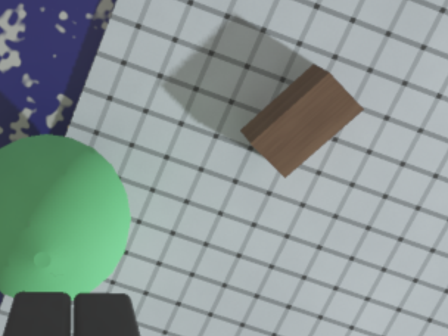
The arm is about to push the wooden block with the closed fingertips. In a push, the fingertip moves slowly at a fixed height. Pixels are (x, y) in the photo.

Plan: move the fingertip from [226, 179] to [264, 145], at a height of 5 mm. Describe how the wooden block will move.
It slides along with almost no turn.
